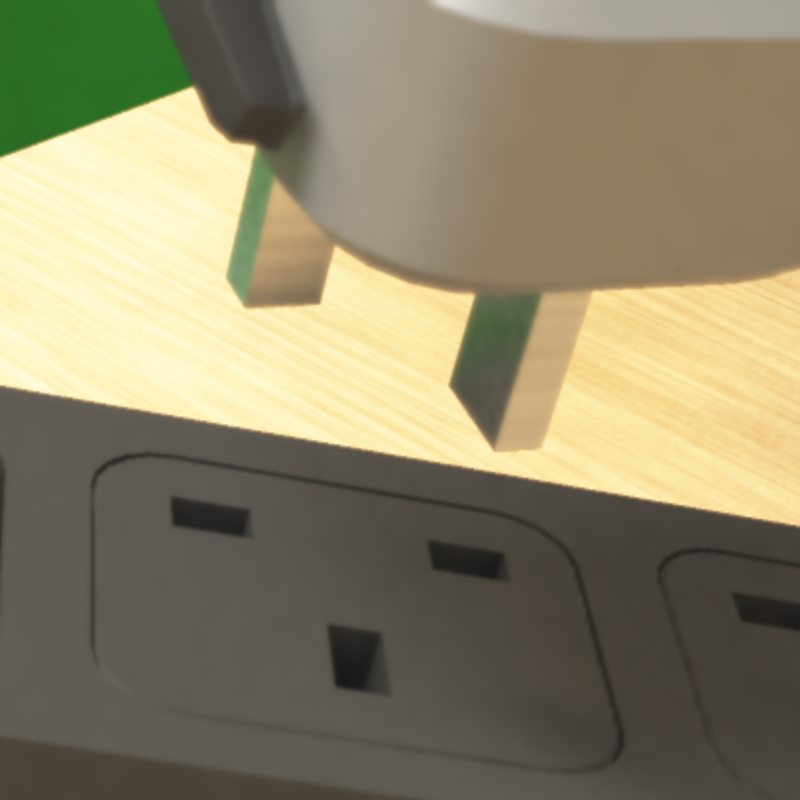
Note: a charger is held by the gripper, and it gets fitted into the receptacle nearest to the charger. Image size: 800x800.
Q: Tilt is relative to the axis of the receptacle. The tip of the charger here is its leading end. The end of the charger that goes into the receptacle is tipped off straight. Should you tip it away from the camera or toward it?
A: toward
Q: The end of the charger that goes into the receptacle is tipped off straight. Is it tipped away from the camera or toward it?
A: away
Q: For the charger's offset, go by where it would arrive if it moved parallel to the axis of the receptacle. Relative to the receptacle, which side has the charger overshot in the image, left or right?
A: Right
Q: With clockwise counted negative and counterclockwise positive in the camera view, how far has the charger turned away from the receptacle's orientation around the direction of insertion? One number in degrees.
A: +19.5°
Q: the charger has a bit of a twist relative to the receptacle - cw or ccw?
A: ccw
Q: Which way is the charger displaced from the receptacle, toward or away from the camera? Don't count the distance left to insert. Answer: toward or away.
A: toward
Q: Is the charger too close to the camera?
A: Yes.
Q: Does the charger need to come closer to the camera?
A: No.
